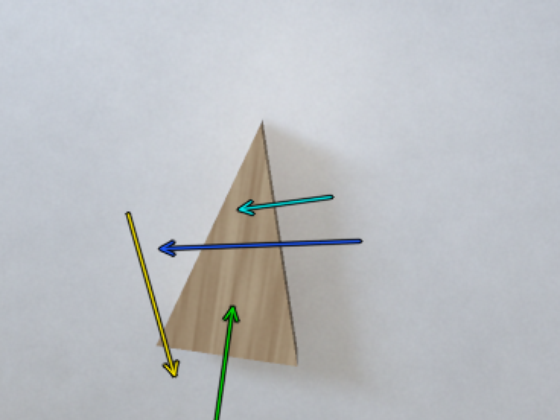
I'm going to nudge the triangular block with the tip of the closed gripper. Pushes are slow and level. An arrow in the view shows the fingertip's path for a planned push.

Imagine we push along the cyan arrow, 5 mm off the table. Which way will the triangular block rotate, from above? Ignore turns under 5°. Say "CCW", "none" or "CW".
CCW
